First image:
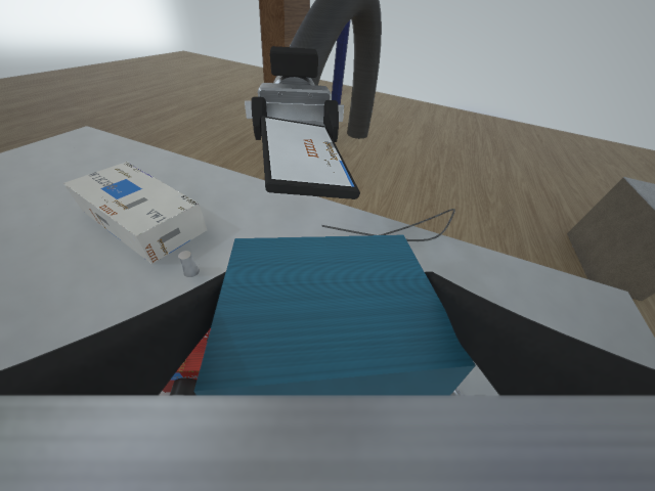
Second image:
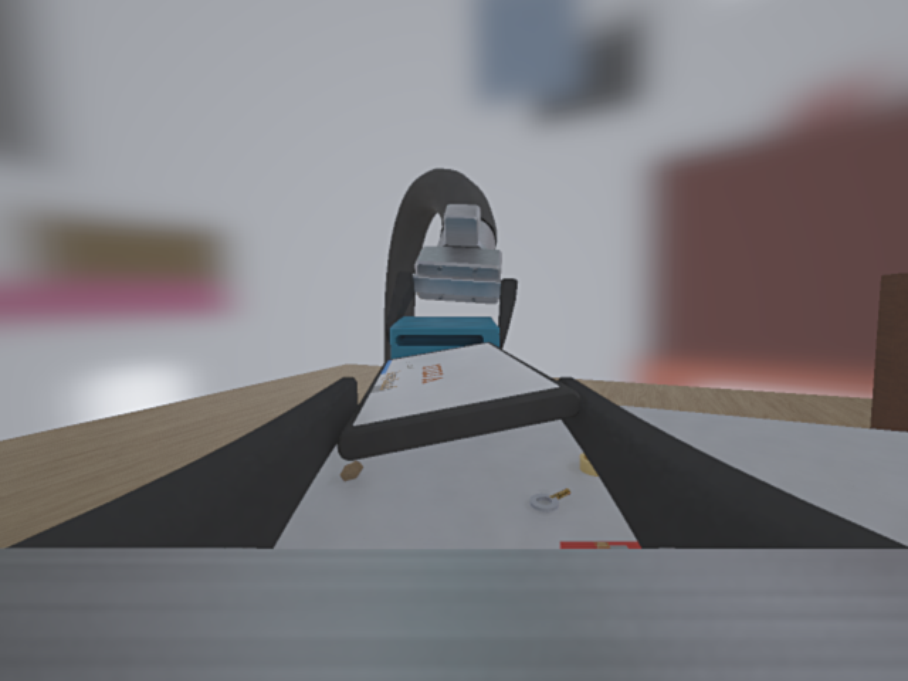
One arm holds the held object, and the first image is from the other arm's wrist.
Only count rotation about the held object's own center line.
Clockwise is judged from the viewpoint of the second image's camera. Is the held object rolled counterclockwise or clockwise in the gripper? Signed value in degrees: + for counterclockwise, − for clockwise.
9
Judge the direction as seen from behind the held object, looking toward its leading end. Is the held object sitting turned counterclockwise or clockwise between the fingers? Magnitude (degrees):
counterclockwise, 9 deg
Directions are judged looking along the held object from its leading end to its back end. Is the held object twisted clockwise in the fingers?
yes
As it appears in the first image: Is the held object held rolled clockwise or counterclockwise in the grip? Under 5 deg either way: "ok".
clockwise
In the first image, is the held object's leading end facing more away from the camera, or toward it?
toward
